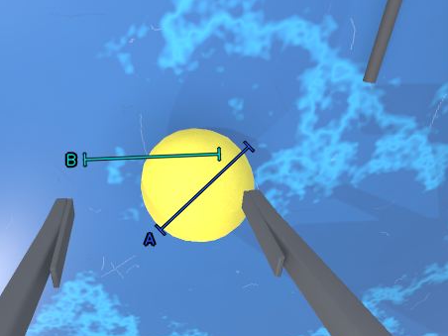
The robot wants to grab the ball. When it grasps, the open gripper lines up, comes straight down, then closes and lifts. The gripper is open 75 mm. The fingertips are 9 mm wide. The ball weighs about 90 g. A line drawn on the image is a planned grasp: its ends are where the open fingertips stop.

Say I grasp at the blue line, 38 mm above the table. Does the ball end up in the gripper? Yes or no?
Yes
